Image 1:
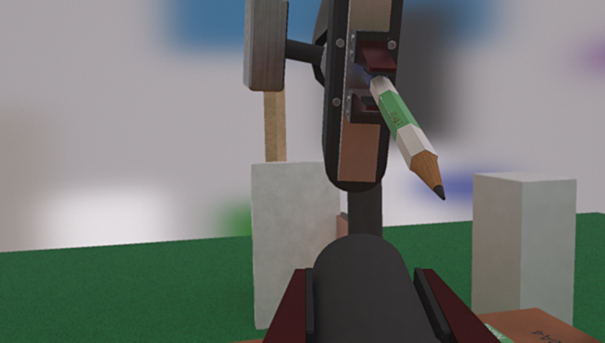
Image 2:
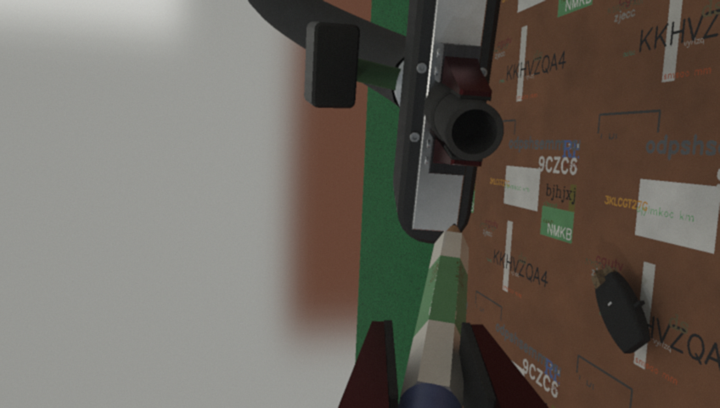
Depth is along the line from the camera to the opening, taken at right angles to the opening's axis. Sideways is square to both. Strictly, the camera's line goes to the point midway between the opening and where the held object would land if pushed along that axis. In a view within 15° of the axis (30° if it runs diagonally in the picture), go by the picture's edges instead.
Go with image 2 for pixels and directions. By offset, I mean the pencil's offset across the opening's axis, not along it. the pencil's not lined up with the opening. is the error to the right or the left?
to the left
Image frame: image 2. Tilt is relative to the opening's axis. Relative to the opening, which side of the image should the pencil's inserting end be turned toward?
Left
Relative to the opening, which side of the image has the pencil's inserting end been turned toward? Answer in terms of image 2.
Right
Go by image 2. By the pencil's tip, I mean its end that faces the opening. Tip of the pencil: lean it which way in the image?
Left
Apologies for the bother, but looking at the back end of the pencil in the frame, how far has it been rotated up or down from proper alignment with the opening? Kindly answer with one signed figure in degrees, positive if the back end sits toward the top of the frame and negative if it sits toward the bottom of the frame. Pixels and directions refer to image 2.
+3°
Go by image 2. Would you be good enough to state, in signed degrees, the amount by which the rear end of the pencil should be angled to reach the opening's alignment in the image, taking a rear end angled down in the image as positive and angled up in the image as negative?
+3°
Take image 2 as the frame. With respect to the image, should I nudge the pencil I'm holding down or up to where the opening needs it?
up
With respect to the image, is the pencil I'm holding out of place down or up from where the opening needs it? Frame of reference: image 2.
down
